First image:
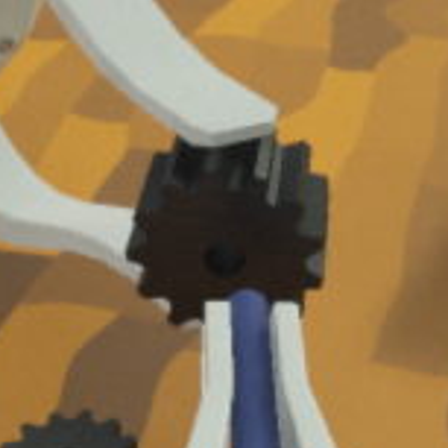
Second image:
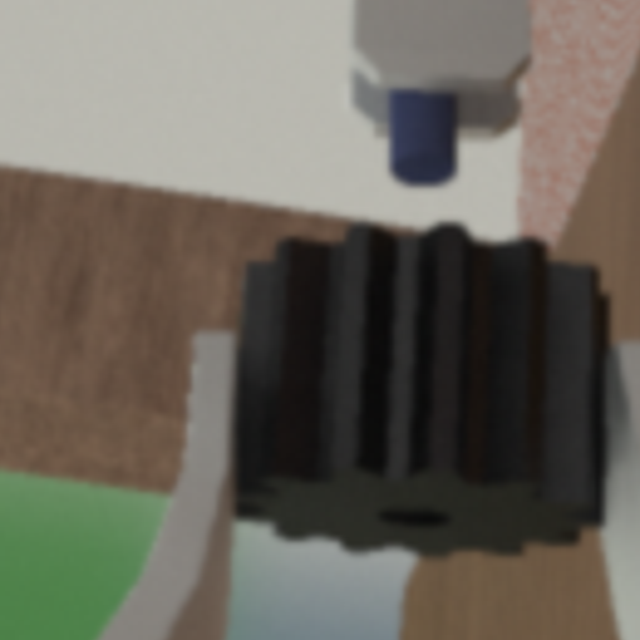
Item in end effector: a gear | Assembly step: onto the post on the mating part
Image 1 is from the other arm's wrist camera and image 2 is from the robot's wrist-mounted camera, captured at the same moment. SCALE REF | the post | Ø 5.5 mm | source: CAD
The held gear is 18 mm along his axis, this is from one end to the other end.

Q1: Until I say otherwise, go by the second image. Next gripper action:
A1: Swing the gear's tail end 2 degrees right and 7 degrees to the near side, pivoting on its leading end. Shift the gear 3 mm to the far side. Then slide it straight on.
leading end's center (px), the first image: [224, 259]
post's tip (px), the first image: [246, 307]
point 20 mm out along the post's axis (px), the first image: [240, 232]
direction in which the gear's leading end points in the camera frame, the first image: [-0.16, 0.60, -0.79]
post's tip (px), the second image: [423, 171]
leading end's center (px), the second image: [426, 288]
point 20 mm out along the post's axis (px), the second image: [424, 396]
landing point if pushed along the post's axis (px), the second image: [425, 154]
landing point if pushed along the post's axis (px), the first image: [227, 306]
